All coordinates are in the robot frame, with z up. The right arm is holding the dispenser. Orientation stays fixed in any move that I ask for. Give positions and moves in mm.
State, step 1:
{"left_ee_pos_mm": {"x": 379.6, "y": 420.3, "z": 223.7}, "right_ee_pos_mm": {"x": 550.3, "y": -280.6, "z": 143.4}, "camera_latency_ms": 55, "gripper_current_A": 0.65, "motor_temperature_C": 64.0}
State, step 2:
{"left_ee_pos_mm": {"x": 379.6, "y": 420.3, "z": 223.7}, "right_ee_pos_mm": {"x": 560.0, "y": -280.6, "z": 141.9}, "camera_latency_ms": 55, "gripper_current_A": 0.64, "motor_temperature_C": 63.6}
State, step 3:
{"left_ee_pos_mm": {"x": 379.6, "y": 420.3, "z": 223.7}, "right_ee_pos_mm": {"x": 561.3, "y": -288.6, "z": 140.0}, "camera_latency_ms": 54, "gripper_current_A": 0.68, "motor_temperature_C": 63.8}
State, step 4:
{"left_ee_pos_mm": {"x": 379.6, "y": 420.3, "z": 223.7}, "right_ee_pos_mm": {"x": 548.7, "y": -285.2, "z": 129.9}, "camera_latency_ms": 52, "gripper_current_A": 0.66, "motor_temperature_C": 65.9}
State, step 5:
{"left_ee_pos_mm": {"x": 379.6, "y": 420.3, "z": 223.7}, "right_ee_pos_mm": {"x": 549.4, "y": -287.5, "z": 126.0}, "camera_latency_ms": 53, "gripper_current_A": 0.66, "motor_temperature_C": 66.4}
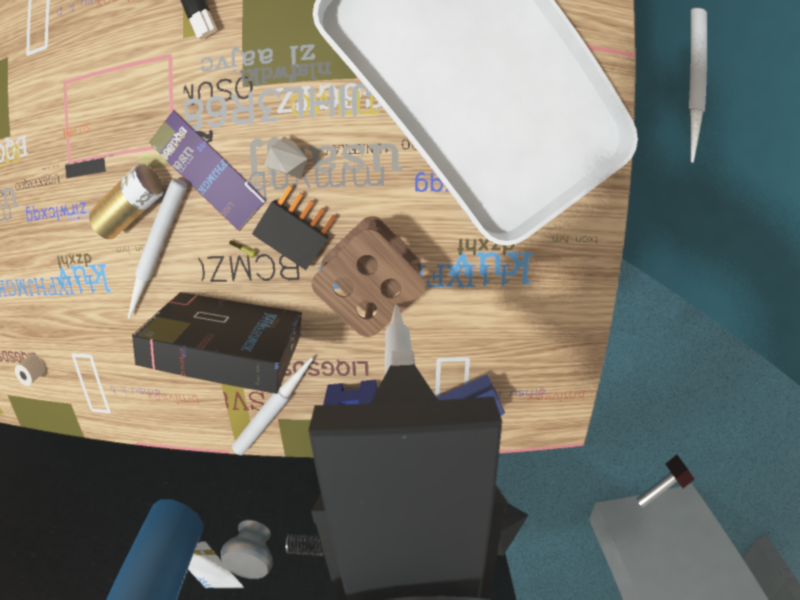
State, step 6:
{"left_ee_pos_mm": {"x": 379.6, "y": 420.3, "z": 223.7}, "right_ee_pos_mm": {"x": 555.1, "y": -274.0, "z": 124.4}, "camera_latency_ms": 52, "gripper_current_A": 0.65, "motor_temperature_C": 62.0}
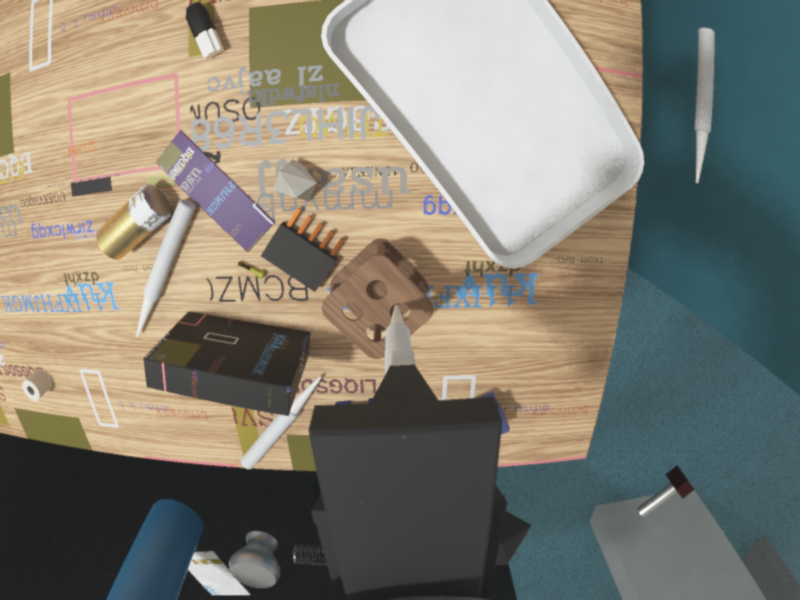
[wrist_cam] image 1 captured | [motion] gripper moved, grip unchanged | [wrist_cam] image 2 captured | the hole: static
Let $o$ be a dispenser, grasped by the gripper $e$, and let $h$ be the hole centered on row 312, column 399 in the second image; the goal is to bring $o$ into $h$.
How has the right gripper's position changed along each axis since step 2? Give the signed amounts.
{"x": -4.9, "y": 6.6, "z": -17.5}

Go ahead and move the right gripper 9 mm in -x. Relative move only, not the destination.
{"x": -9.0, "y": 0.0, "z": 0.0}
